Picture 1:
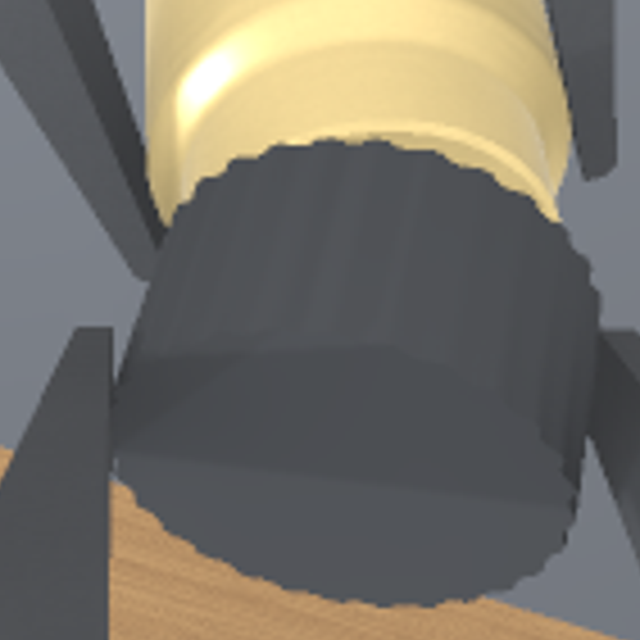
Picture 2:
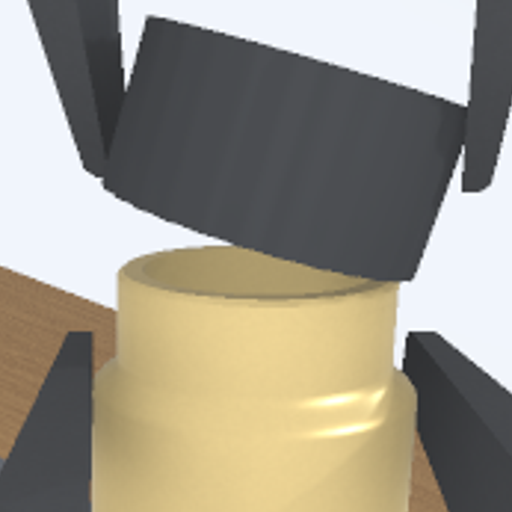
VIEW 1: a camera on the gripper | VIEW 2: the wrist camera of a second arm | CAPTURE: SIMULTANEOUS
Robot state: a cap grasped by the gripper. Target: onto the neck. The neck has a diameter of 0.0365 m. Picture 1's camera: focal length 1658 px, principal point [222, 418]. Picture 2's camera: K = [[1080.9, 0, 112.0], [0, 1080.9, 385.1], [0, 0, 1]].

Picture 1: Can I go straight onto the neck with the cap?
No. Tilt the cap's rear end 15.6 degrees right and 2.2 degrees toward the camera, pivoting on its leading end. Shift the cap 2.2 mm away from the camera. Then slide it straight on.
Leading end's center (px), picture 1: [377, 299]
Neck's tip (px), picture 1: [372, 272]
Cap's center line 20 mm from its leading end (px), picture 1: [335, 474]
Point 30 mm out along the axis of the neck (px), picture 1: [403, 524]
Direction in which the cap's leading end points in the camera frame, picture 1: [0.23, -0.79, 0.56]
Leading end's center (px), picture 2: [256, 228]
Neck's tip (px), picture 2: [256, 269]
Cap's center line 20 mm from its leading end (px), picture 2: [307, 70]
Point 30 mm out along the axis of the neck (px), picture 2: [265, 27]
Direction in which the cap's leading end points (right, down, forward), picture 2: [-0.27, 0.92, 0.29]
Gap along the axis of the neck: 5.8 mm
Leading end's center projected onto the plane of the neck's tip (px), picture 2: [254, 272]
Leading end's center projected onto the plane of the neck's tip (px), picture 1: [371, 256]

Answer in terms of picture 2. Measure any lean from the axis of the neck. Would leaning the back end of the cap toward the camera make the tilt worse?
No

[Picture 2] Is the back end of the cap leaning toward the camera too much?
No
